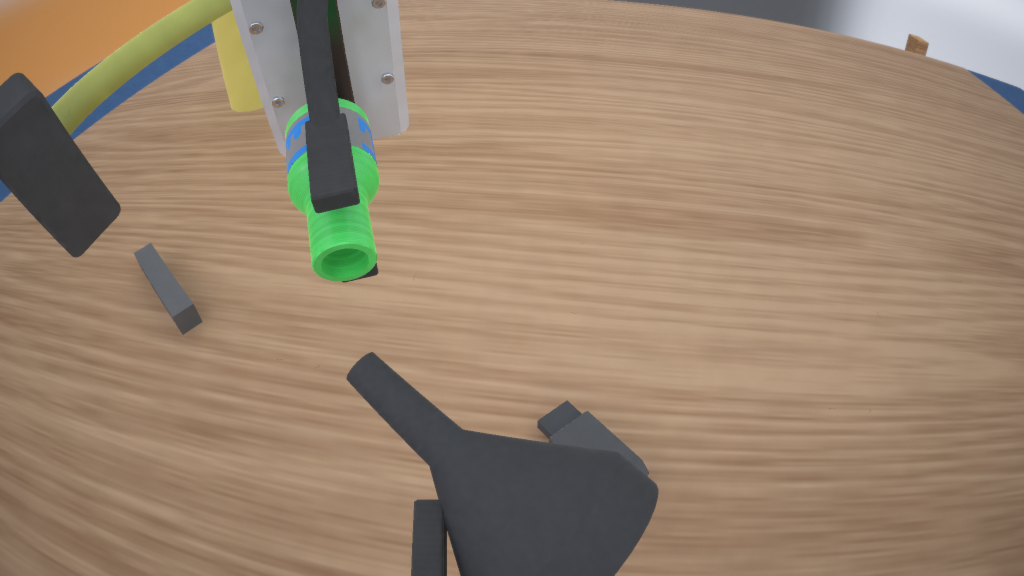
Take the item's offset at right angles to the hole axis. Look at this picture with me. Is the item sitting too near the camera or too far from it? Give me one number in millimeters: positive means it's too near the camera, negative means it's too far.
+7.0 mm
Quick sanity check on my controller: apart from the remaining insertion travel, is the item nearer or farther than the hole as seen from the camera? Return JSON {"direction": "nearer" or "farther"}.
{"direction": "nearer"}
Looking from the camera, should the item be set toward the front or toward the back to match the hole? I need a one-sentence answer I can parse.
It should be set toward the back.
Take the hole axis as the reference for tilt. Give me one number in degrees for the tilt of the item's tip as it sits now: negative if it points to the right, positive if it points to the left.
+33.5°
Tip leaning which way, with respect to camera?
Toward the camera.
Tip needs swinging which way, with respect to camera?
Away from the camera.
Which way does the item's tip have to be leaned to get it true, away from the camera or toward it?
Away
